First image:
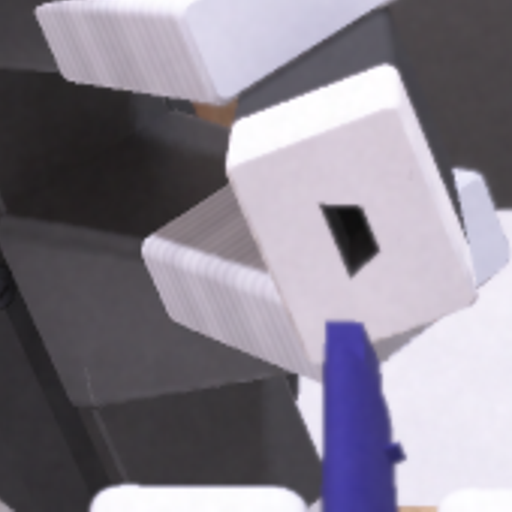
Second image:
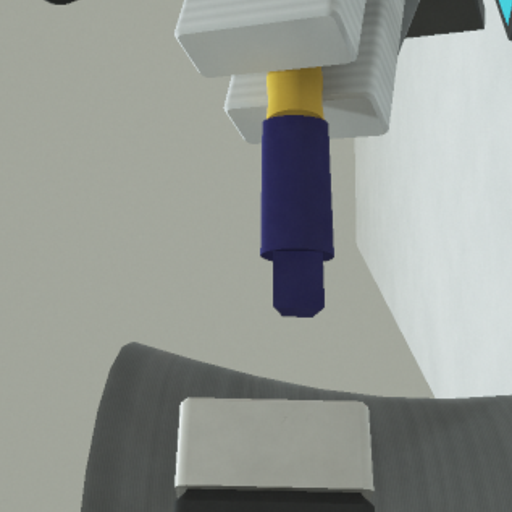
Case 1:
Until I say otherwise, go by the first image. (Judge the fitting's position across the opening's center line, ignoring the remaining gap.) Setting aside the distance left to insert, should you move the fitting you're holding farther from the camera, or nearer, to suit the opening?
Nearer

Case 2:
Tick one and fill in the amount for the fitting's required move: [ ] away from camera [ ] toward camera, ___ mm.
Toward camera, 3 mm

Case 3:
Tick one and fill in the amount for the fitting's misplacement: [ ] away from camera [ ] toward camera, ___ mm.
Away from camera, 3 mm
